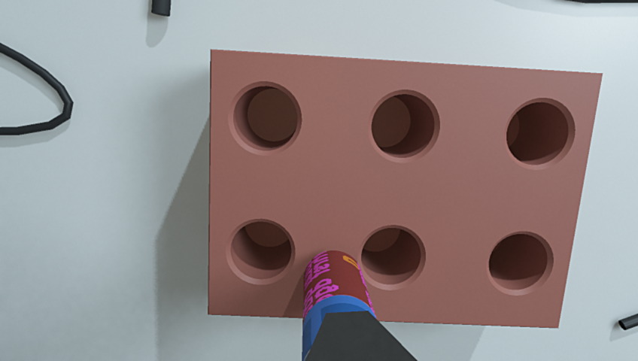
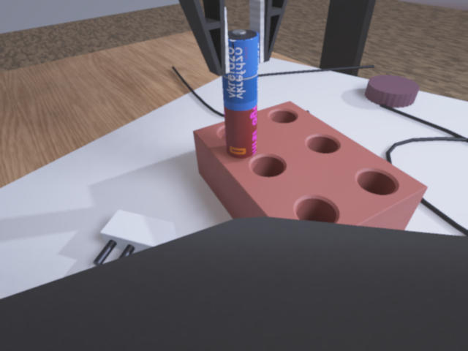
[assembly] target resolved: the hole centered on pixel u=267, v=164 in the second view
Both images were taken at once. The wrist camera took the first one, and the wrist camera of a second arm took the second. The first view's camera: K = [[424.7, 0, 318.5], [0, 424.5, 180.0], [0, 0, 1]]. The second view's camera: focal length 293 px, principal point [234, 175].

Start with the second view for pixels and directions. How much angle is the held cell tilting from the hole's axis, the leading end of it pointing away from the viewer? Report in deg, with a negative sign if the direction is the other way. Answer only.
0
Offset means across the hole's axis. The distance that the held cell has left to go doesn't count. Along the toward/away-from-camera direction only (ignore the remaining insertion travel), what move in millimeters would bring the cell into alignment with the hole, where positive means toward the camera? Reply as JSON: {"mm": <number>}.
{"mm": 11.8}
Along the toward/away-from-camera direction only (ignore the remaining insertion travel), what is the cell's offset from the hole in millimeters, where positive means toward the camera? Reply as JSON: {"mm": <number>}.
{"mm": -11.8}
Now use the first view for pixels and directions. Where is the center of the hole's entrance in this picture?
[391, 258]
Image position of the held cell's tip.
[332, 277]
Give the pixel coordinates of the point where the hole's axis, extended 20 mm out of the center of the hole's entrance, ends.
[406, 285]
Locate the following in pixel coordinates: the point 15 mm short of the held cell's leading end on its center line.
[336, 299]
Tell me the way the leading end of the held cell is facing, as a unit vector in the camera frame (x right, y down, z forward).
[-0.03, -0.19, 0.98]
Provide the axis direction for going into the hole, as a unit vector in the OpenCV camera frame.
[-0.03, -0.19, 0.98]
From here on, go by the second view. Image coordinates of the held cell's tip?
[241, 149]
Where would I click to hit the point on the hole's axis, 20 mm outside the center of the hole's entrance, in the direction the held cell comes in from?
[269, 135]
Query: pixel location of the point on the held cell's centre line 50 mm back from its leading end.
[239, 67]
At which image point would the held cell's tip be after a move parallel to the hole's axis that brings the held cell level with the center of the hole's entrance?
[241, 152]
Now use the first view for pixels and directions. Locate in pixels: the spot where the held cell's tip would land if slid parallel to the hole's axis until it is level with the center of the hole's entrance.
[332, 275]
